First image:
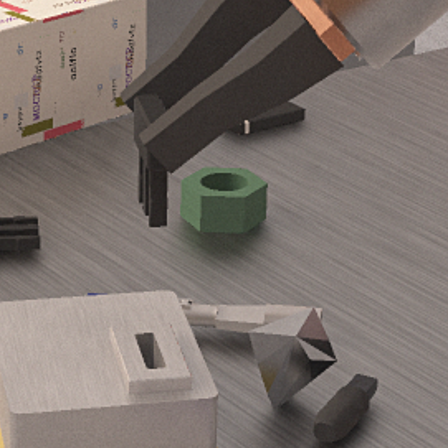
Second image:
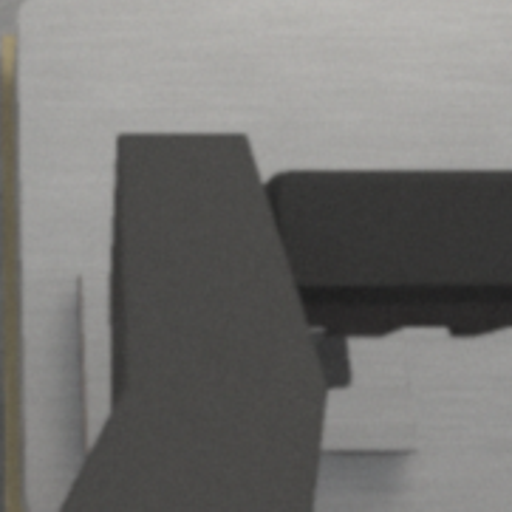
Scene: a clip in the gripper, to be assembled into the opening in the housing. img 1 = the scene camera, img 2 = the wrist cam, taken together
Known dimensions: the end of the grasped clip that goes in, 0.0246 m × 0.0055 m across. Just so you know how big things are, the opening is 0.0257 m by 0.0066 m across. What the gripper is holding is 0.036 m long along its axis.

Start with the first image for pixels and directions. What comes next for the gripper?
It's lined up and straight, so push it straight in.
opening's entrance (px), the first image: (150, 350)
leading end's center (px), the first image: (152, 213)
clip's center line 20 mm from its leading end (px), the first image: (153, 155)
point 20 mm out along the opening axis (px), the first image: (151, 296)
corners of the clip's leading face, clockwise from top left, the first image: (138, 200), (154, 199), (167, 226), (149, 227)
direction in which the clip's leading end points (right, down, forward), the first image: [-0.04, 0.93, 0.36]
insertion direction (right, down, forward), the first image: [-0.04, 0.93, 0.36]
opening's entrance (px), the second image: (244, 360)
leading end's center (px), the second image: (347, 305)
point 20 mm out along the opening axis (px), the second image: (278, 342)
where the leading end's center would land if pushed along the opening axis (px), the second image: (244, 360)
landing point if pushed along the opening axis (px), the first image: (150, 350)
